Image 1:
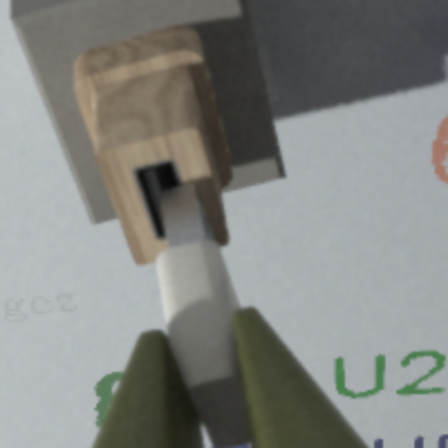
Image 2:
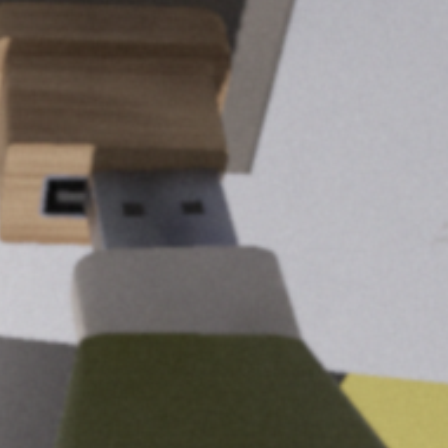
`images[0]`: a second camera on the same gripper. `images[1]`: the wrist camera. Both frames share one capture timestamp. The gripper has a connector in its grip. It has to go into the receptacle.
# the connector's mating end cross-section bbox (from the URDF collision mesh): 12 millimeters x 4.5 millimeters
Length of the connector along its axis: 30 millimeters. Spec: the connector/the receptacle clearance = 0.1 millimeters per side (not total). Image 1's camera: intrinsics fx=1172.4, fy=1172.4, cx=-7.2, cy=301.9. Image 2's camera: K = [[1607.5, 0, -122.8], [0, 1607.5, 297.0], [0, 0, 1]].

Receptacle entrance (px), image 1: (165, 200)
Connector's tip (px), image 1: (188, 218)
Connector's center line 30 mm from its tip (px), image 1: (225, 411)
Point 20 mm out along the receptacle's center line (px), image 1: (179, 318)
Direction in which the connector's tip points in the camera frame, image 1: [-0.02, -0.75, 0.66]
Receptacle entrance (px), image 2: (110, 198)
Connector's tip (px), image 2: (150, 186)
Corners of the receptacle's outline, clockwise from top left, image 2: (47, 176), (180, 181), (172, 218), (42, 214)
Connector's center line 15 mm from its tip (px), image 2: (177, 300)
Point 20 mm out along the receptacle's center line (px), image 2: (129, 358)
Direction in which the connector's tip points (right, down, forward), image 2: [-0.04, -0.70, 0.71]
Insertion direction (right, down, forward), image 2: [0.02, -0.72, 0.69]
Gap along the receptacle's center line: 1 mm
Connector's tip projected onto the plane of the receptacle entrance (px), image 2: (149, 182)
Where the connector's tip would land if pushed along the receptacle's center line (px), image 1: (187, 215)
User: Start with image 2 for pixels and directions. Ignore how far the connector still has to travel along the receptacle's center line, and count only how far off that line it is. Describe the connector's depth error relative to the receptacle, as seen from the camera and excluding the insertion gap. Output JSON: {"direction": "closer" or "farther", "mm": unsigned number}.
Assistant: {"direction": "closer", "mm": 1}
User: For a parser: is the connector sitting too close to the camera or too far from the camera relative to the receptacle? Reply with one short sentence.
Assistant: It is too close to the camera.
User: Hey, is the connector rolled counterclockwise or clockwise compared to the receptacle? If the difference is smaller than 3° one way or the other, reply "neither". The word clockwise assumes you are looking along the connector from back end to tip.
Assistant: neither
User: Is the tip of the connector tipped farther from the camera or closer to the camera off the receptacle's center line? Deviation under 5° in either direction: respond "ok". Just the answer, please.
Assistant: ok
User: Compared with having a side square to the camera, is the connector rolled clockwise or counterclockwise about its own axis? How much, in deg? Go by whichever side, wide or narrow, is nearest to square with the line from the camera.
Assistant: Clockwise, 16°
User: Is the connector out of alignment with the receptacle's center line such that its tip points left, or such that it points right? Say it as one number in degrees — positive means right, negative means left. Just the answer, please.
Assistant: -3
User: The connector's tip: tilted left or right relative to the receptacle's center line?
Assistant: Left
